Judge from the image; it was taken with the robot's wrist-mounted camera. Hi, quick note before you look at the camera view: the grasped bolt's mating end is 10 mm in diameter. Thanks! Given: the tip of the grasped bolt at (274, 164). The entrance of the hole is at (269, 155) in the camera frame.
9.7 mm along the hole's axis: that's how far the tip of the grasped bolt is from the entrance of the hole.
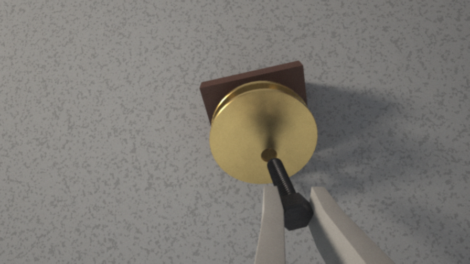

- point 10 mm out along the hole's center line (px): (270, 164)
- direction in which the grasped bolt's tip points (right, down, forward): [-0.09, -0.44, 0.89]
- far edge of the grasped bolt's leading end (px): (275, 170)
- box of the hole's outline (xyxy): [260, 148, 277, 162]
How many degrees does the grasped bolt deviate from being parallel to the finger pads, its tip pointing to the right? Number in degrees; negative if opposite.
-5
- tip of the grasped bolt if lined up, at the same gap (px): (270, 164)
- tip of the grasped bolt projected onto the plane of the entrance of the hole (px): (272, 155)
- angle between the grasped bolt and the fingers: 7°
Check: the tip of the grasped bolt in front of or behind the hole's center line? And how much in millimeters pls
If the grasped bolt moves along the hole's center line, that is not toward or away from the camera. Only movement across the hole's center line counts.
behind, 0.7 mm
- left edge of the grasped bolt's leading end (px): (266, 166)
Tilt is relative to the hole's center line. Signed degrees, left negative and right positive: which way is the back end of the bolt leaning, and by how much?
+5°
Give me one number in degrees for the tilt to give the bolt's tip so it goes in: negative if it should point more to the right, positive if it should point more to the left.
-5°
